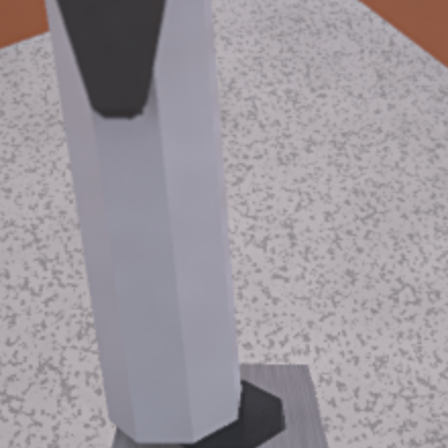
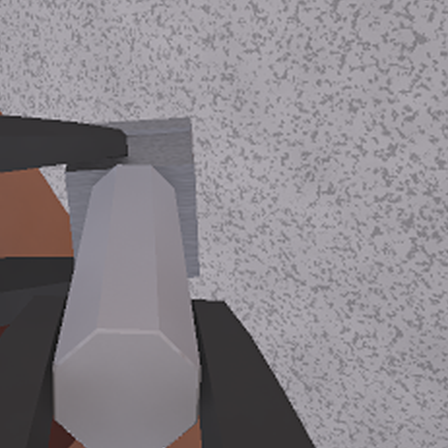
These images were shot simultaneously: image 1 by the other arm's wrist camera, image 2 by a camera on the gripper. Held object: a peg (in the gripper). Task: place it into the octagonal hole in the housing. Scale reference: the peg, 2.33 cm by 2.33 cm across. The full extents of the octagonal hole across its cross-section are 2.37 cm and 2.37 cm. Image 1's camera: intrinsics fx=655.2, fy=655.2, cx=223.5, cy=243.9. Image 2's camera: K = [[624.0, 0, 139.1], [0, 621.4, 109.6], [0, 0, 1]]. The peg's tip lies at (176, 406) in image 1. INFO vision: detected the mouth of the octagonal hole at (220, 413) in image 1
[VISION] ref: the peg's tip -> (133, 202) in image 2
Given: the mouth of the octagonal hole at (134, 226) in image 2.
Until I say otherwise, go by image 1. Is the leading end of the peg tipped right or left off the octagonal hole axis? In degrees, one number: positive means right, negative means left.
+4.7
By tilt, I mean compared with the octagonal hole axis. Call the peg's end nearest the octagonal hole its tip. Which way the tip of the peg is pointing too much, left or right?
It points too much to the right.
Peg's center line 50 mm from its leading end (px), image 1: (146, 138)
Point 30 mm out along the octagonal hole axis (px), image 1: (221, 261)
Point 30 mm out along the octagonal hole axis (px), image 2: (132, 284)
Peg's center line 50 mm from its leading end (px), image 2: (129, 291)
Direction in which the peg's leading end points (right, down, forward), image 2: [0.00, -0.23, 0.97]
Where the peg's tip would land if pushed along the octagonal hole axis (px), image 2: (133, 201)
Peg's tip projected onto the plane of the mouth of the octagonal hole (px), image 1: (177, 411)
